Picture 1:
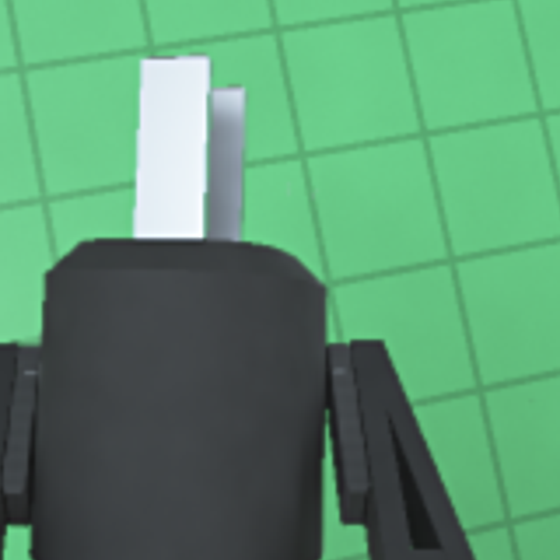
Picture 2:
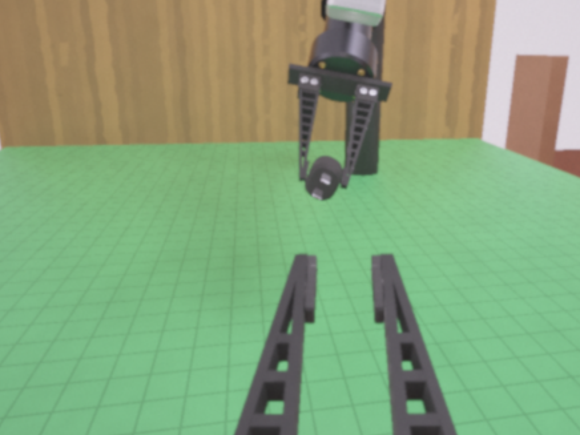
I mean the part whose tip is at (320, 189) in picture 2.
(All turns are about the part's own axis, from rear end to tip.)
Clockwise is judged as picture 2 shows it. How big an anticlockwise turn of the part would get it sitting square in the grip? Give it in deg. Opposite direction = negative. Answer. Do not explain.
+17

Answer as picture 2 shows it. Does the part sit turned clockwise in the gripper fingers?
yes
